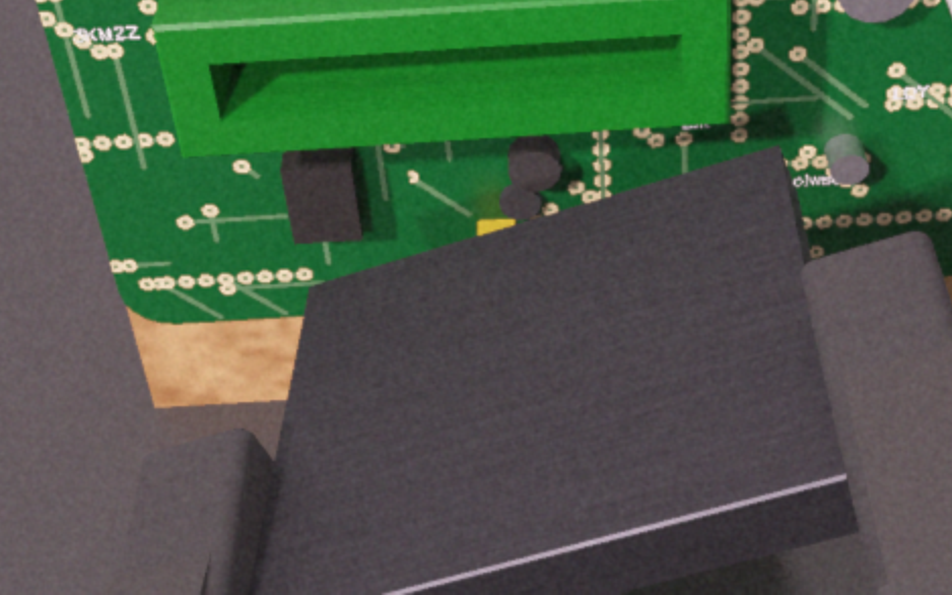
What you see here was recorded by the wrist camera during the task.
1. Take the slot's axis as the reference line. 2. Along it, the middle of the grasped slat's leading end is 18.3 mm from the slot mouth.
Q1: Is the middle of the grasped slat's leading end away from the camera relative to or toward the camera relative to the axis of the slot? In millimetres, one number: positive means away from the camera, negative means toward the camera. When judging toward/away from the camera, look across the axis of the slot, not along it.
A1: 3

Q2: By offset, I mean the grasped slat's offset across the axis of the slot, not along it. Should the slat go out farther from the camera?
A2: No

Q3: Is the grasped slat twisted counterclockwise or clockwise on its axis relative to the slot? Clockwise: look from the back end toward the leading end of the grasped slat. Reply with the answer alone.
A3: counterclockwise

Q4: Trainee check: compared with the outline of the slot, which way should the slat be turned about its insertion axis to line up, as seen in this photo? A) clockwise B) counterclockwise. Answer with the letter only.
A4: A

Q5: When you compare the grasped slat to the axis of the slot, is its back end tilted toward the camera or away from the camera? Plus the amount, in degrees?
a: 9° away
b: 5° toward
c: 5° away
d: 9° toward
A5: b

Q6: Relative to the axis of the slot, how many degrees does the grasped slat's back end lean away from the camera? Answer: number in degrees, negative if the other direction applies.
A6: -5

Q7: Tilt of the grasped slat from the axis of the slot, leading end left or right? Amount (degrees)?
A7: 2° right

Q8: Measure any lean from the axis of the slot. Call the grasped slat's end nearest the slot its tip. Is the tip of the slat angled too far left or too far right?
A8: Too far right

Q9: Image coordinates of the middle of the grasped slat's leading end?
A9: [548, 239]

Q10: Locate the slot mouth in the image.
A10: [448, 78]

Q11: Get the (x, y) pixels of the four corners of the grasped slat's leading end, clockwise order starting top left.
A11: [309, 284], [778, 143], [797, 192], [335, 328]

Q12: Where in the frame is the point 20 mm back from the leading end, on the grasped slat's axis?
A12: [548, 413]

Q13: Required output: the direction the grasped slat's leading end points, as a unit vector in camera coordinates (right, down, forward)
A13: [0.01, -0.50, 0.87]

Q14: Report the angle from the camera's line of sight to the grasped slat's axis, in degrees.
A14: 39

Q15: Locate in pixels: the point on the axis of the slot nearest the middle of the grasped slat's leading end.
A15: [444, 214]

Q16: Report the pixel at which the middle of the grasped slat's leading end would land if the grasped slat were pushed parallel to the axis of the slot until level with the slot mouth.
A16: [541, 102]

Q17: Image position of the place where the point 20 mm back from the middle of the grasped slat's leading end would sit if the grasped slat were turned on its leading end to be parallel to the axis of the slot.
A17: [558, 429]
